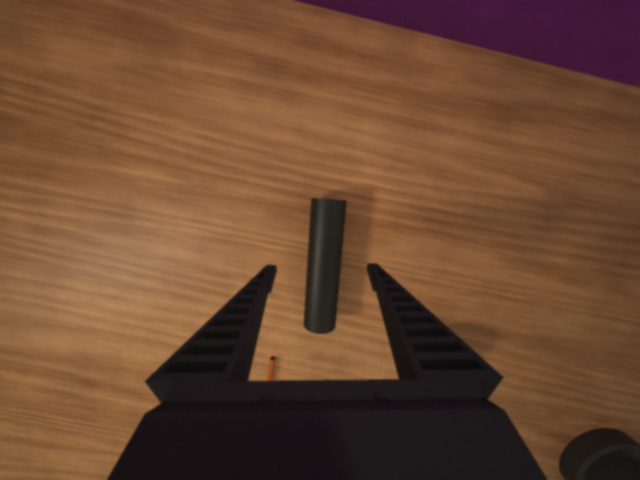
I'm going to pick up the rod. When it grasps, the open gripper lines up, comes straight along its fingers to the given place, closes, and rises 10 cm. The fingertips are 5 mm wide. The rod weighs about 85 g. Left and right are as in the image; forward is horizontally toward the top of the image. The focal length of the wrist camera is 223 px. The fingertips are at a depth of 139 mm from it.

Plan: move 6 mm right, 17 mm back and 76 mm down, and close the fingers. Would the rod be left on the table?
No.

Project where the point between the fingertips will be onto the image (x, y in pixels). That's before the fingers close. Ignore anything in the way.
(327, 260)
